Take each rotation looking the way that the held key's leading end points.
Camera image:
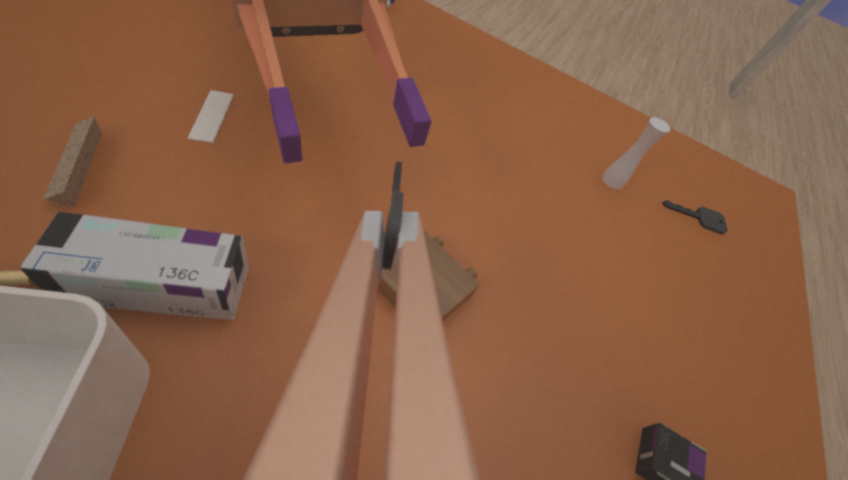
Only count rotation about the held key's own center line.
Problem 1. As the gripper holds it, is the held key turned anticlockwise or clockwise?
Clockwise
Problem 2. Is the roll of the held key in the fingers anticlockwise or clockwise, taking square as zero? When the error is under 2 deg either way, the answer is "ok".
Clockwise
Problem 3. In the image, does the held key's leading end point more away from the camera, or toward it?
Away
